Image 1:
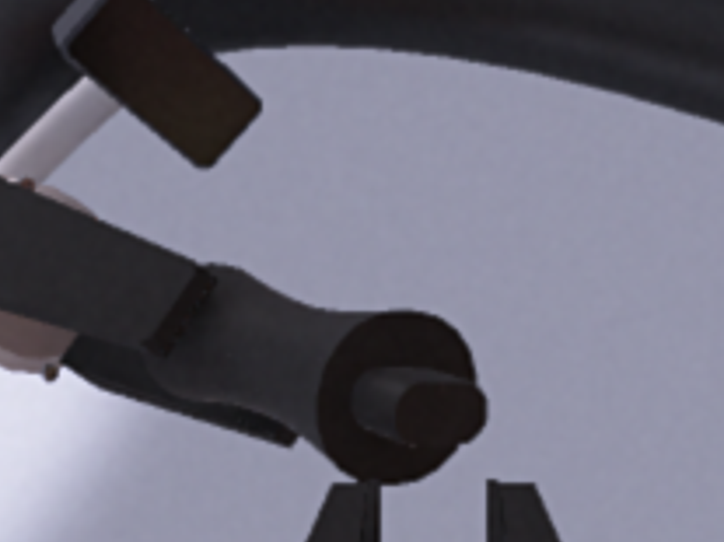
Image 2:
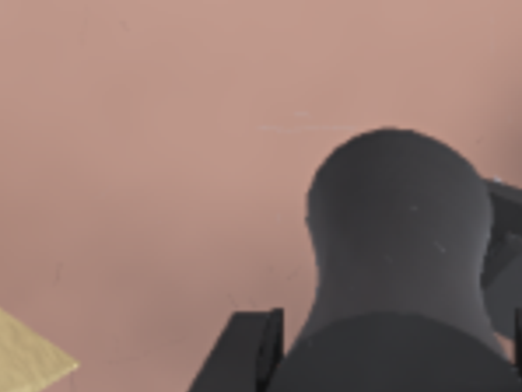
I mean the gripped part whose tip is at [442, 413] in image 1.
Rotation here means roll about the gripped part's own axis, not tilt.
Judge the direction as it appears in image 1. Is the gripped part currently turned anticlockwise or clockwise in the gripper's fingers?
Anticlockwise
